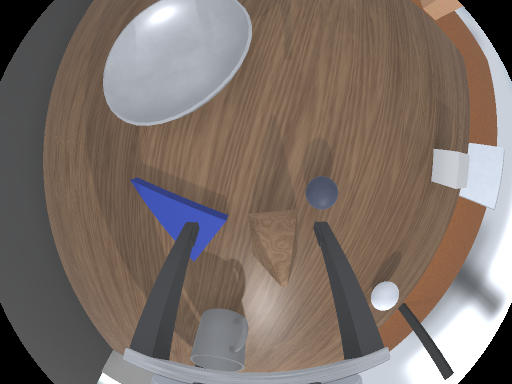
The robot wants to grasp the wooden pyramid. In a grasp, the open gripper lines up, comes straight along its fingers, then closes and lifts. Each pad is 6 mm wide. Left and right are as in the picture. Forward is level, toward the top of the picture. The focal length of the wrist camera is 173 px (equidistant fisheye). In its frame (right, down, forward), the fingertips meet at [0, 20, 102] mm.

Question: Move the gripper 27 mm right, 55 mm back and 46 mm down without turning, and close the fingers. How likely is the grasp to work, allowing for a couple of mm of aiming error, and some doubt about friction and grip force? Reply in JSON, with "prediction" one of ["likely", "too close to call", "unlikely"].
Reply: {"prediction": "likely"}

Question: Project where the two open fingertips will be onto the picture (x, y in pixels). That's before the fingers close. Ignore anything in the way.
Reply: [247, 255] and [318, 253]

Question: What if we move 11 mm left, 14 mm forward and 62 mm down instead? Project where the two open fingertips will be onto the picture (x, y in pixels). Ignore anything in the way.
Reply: [207, 183] and [283, 182]

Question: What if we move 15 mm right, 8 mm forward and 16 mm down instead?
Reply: [226, 205] and [328, 204]

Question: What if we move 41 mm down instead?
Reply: [213, 204] and [298, 203]

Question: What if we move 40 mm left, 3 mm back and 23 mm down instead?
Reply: [162, 213] and [249, 215]

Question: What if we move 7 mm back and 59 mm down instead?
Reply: [218, 205] and [293, 205]

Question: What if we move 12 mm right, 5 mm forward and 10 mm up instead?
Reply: [213, 224] and [339, 222]

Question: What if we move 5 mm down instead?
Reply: [201, 221] and [311, 221]

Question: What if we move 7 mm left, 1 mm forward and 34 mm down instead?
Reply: [203, 205] and [292, 205]
